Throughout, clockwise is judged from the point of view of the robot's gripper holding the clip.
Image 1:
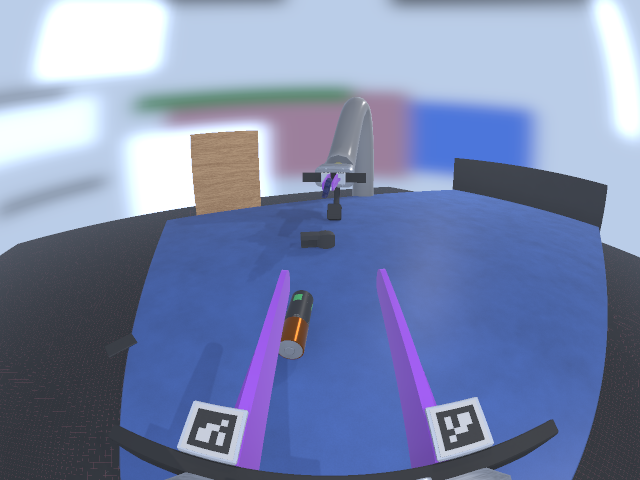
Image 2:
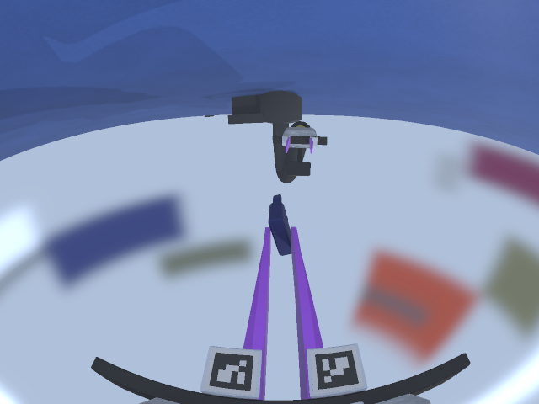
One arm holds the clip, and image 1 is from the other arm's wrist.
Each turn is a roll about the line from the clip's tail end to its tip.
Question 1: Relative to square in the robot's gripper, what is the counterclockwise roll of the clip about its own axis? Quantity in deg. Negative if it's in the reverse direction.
15
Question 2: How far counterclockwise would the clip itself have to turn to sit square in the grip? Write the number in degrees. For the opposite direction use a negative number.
-15
